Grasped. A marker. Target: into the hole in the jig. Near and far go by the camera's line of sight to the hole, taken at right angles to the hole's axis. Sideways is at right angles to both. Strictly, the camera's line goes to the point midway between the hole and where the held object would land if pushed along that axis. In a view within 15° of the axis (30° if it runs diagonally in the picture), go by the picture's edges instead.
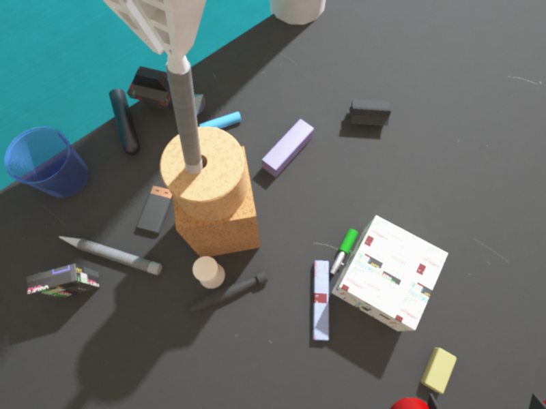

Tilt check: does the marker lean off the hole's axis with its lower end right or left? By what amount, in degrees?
Left, 8°
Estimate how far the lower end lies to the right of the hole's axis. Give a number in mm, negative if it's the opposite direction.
-4.6
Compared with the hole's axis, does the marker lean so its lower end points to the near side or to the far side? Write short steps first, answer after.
If it were straight, the marker would be seen about 28° from end-on
It's seen about 33° from end-on
Its top leans 33 - 28 = 5° to the far side, so its lower end points to the near side
=> Near side
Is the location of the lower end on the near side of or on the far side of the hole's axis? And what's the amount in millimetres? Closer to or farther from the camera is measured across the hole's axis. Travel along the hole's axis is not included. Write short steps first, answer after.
Lower end at (194, 167), hole at (198, 162)
Gap along the axis ≈ 0.9 mm
Pushed straight in, it lands at (194, 168)
Its miss has a component of 4.1 px to the near side
Scale that way ≈ 1.27 px/mm
Offset = 4.1 / 1.27 = 3.2 mm
=> Near side, 3.2 mm
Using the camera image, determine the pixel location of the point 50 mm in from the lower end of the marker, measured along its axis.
(186, 121)
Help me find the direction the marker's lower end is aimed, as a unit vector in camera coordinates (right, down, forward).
[-0.10, 0.45, 0.89]
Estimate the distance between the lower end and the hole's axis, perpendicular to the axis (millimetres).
5.7 mm
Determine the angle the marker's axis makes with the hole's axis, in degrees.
9°
